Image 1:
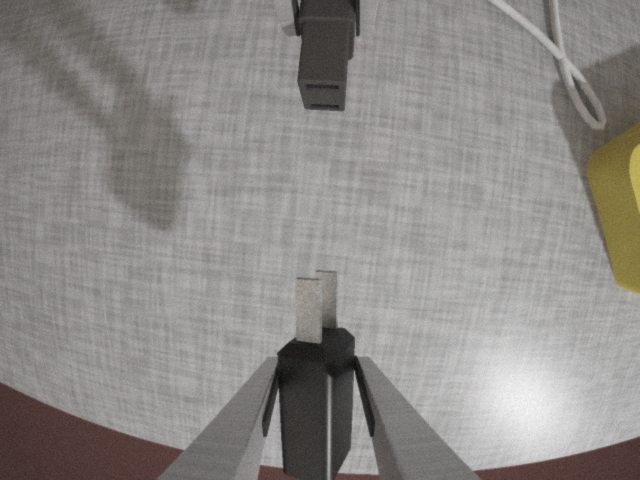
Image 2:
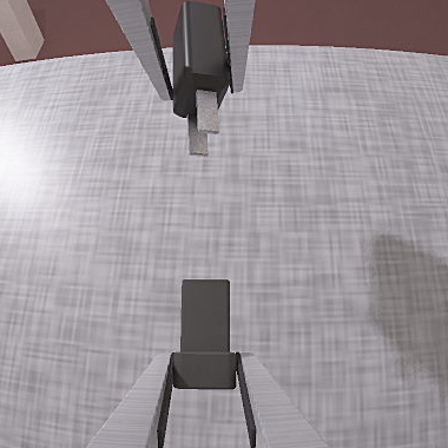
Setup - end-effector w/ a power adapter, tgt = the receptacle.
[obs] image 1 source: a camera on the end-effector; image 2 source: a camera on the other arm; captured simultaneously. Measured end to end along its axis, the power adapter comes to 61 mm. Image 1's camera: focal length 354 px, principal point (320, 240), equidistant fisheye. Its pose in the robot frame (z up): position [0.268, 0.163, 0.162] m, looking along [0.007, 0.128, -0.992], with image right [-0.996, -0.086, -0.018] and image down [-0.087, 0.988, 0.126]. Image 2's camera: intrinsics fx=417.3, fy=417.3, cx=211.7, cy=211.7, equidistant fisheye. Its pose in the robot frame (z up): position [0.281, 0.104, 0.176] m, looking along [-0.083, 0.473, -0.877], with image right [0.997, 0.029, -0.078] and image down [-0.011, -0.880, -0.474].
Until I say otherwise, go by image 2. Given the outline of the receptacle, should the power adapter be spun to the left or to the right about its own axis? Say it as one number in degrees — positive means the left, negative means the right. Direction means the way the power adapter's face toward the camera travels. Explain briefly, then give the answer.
Across its tip, its midline runs from (193, 143) to (213, 145)
Matched to the receptacle, that would run from (193, 145) to (213, 143)
So it's rolled about 18° to the right
So: 18
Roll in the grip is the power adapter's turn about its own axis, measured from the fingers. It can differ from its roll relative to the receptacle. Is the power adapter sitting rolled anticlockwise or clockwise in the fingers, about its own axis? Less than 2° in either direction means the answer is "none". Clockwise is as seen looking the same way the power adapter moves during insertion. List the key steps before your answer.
Across its tip, its midline runs from (193, 143) to (213, 145)
Square in the fingers, that would run from (193, 145) to (213, 143)
So it's rolled about 21° anticlockwise
So: anticlockwise
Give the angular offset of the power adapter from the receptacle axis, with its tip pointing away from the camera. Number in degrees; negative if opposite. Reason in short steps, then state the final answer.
Tip at (203, 144)
50 mm back along its center line: (196, 37)
If it were straight, that would be at (206, 31)
The difference has a component of 5.9 px further from the camera
At about 1.84 px/mm, that's 5.9 / 1.84 = 3.2 mm
Its back end leans asin(3.2 / 50) = 4° that way, so its tip points nearer to the camera
So: -4
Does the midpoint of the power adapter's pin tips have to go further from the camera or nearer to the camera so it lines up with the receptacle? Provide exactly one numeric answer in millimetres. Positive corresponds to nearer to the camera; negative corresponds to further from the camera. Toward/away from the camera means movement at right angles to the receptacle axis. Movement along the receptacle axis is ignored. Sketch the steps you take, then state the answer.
Image 2: tip at (203, 144), receptacle at (207, 286)
Image 1: tip at (318, 274), receptacle at (323, 97)
Let g be the gap along the axis, d the offset away from image 2's camera, and s the offset to the right in image 2
s ≈ -1.7 mm
In image 2 it looks 43.2 mm out along the axis: 0.98 g - 0.19 d = 43.2
In image 1 it looks 43.2 mm out along the axis: 0.92 g + 0.39 d + 0.05 s = 43.2
Solving: g = 45.0 mm, d = 4.8 mm
So: 4.8
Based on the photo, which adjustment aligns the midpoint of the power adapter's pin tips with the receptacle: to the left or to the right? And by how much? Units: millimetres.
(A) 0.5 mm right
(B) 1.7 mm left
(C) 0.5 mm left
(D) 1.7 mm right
D
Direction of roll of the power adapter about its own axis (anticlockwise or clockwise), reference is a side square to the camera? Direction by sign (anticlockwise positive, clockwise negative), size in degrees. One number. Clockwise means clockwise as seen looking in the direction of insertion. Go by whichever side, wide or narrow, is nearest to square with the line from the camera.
17
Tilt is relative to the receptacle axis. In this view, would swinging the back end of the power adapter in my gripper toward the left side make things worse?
Yes
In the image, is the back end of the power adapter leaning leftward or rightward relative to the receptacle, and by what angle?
Leftward, 4°
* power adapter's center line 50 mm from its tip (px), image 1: (318, 439)
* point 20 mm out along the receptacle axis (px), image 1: (316, 173)
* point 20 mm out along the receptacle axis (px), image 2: (208, 214)
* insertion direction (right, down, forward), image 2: [-0.01, 0.93, -0.36]
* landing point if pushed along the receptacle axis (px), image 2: (201, 289)
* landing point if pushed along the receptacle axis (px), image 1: (331, 104)
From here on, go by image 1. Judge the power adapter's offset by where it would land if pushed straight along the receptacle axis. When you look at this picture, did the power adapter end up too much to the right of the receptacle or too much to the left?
right
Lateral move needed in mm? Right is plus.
-2.2 mm
